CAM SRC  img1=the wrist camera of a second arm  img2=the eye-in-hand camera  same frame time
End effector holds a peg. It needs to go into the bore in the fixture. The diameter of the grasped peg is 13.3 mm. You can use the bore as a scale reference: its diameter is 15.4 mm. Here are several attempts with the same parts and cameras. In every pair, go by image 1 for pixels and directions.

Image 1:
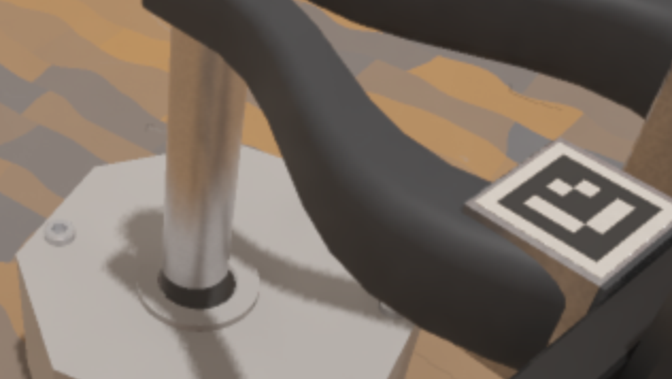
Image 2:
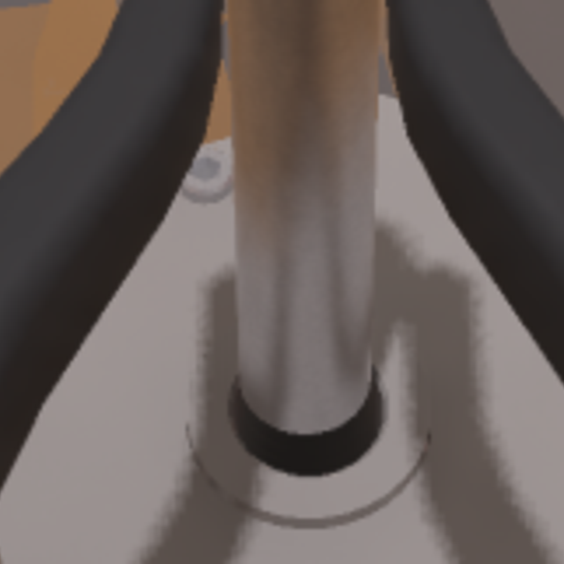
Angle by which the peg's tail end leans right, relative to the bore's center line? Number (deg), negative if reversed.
0

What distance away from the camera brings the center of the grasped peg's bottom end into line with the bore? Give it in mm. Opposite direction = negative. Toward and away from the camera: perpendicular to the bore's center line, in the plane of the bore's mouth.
-0.3
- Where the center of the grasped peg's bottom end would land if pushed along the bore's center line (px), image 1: (194, 279)

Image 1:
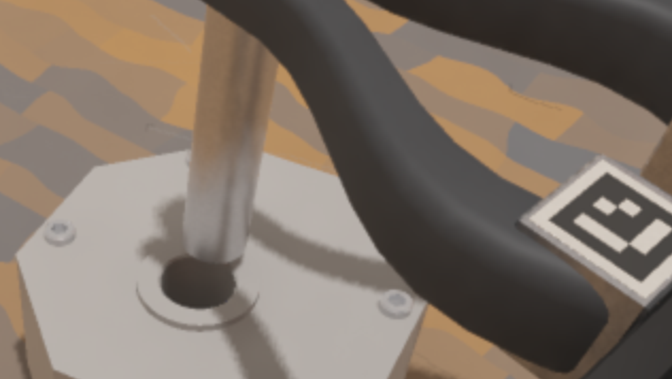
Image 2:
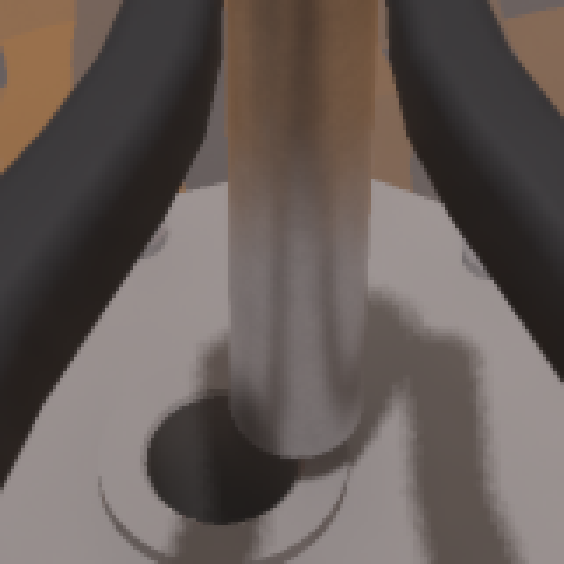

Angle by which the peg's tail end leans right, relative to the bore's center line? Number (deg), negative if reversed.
2

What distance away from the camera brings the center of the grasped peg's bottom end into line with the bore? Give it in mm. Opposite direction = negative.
-7.4
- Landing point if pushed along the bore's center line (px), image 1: (212, 256)

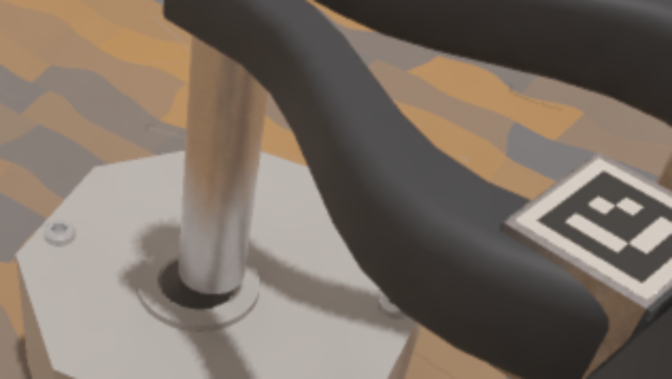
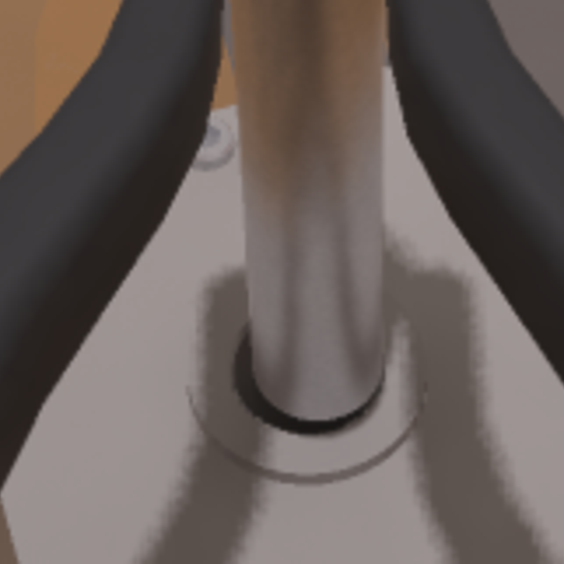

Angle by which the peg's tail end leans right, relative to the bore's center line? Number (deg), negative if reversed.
0

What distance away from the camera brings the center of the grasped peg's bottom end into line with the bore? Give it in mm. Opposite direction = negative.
0.8
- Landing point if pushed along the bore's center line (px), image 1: (210, 284)

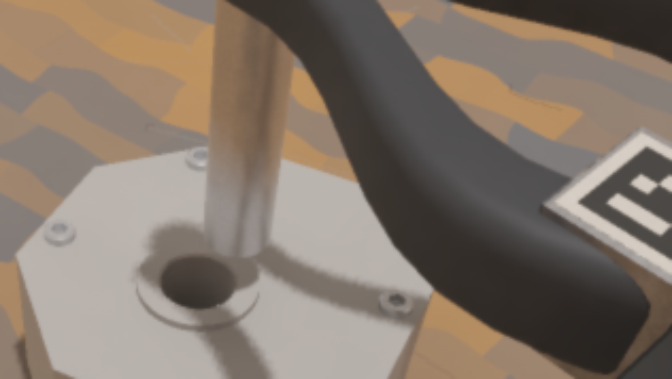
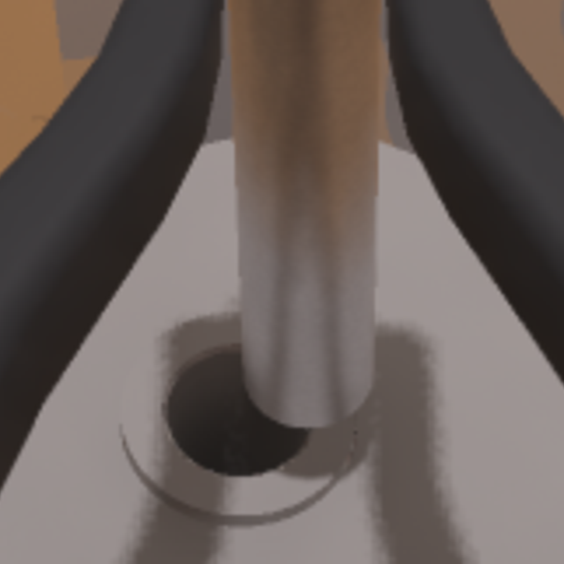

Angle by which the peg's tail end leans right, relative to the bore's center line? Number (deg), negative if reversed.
-1

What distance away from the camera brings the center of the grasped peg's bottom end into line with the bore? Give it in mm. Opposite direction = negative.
-2.8
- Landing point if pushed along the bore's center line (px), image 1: (232, 273)

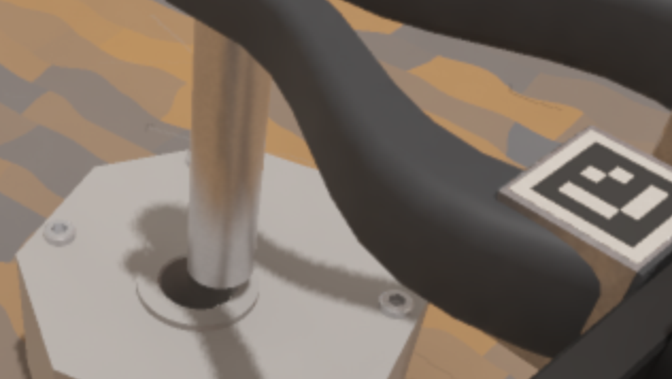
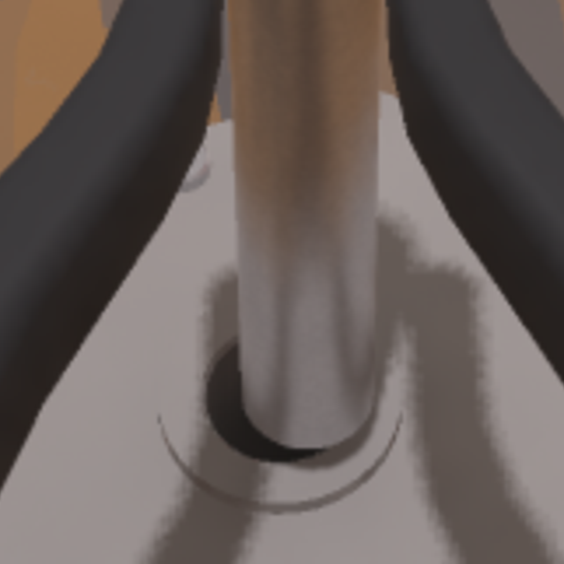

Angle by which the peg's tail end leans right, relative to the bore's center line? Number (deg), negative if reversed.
-2
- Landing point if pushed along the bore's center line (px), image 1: (218, 282)
